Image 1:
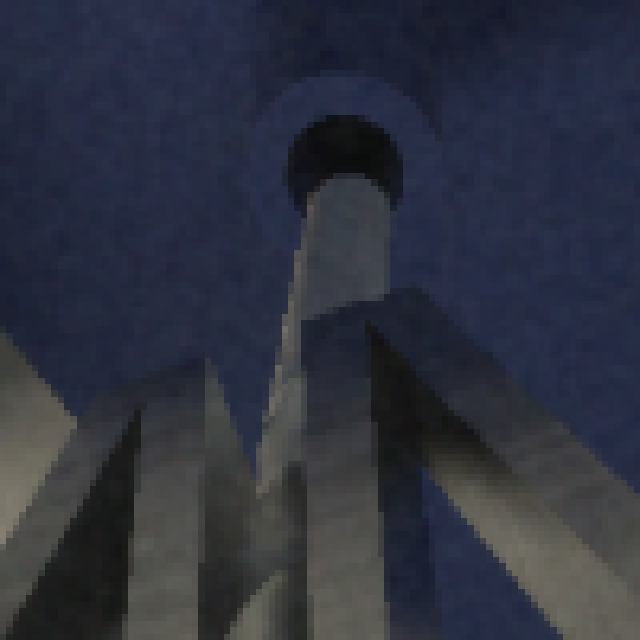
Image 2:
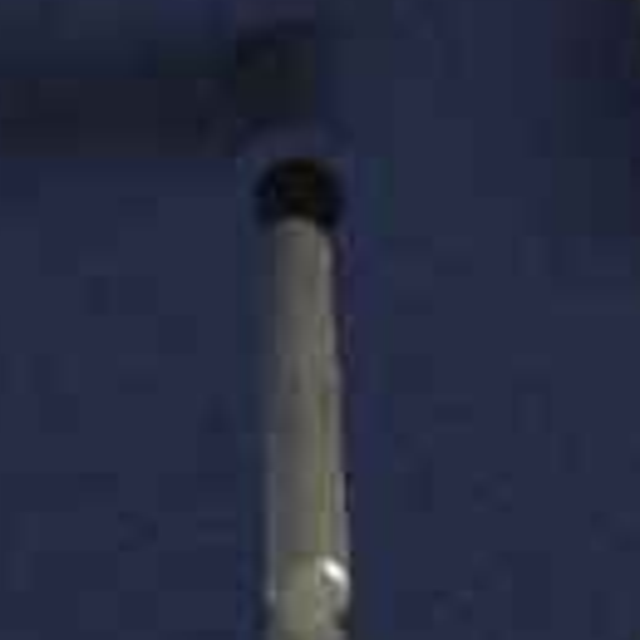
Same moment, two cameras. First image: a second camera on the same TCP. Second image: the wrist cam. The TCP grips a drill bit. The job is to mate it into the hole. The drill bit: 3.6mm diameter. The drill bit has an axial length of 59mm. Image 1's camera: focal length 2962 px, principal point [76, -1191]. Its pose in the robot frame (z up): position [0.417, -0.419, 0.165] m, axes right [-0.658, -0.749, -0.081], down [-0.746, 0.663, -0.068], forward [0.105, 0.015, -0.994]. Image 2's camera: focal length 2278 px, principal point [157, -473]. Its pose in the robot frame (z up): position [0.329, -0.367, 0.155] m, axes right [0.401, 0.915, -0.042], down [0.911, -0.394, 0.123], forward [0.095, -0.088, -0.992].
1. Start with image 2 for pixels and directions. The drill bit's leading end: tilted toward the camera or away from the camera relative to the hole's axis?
toward
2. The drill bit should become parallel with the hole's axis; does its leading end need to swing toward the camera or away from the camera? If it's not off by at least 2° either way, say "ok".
away
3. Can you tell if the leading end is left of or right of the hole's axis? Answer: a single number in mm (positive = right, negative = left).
-0.2
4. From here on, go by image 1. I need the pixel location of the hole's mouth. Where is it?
[345, 175]
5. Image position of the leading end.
[350, 218]
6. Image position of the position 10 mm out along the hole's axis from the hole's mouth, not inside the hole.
[347, 273]
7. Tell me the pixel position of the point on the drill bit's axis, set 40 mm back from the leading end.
[296, 594]
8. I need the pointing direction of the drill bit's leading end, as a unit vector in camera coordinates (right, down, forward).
[0.13, 0.20, 0.97]
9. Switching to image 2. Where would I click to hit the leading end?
[294, 244]
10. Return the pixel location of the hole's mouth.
[296, 202]
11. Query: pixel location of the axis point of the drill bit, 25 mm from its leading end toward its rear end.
[307, 569]
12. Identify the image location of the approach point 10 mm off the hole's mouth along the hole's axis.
[300, 282]
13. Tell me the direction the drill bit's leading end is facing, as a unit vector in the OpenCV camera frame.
[0.04, -0.26, 0.97]
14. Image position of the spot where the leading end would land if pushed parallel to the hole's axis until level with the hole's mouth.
[292, 204]
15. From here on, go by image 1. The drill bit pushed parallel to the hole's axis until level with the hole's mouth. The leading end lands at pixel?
[348, 170]
